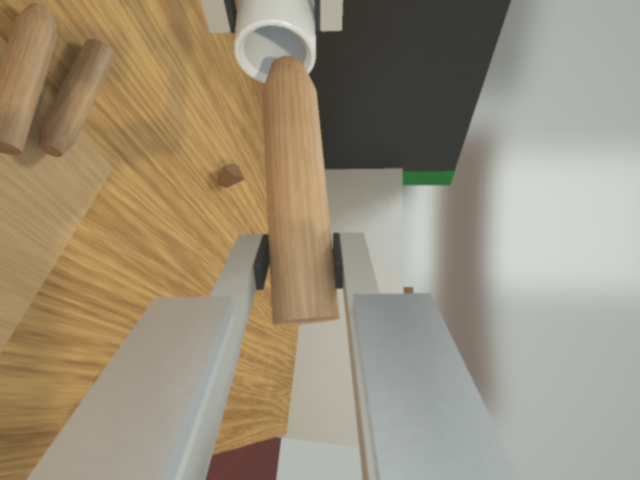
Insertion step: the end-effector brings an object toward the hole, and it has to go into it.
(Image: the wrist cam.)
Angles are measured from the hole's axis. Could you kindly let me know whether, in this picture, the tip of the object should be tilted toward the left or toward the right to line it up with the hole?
The tip should be tilted toward the right.
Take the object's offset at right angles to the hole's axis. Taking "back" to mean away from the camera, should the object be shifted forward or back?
forward
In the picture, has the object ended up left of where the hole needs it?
No
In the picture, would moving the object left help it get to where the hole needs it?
Yes
